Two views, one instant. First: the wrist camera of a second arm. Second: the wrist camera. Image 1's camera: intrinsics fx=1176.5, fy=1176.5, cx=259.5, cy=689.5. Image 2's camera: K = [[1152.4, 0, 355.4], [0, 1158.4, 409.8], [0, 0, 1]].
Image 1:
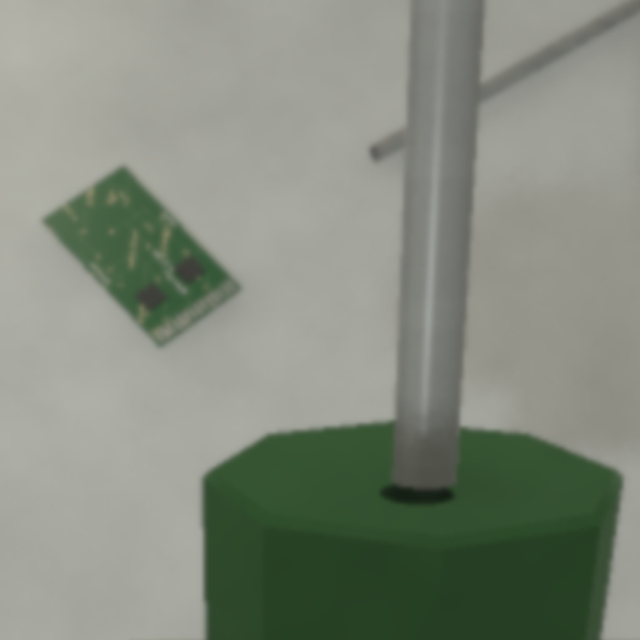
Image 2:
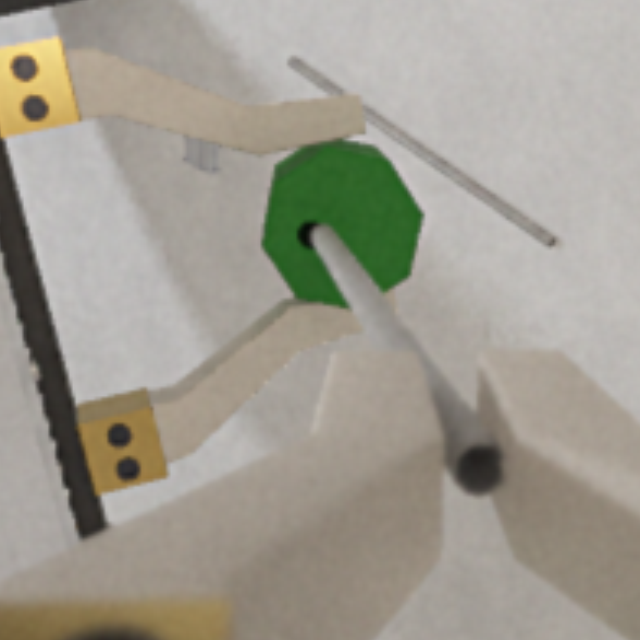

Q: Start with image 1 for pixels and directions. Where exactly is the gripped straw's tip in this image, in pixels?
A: [424, 480]
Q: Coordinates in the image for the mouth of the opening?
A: [417, 493]
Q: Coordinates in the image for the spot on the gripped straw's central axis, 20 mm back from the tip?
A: [437, 207]
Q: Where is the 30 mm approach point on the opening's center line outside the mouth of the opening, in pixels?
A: [444, 52]
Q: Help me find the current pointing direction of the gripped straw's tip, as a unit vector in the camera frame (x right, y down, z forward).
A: [0.01, 0.92, 0.39]
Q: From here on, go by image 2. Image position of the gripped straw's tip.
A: [323, 236]
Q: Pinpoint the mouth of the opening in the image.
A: [310, 234]
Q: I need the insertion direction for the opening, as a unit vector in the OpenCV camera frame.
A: [-0.06, -0.29, 0.95]
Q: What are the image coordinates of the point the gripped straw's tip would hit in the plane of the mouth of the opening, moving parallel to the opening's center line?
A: [323, 236]
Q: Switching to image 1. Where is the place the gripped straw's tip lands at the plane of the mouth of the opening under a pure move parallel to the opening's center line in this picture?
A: [423, 484]
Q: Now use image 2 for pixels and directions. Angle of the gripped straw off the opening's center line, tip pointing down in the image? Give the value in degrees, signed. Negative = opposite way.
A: +1
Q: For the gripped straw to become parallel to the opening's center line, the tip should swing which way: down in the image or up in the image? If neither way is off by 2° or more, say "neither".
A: neither
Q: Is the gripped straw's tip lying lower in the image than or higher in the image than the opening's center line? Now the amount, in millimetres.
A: 0.4 mm lower
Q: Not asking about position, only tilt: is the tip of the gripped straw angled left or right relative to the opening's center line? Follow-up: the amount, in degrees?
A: 3° left
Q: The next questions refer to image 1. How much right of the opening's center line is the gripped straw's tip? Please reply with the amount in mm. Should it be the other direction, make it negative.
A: +0.5
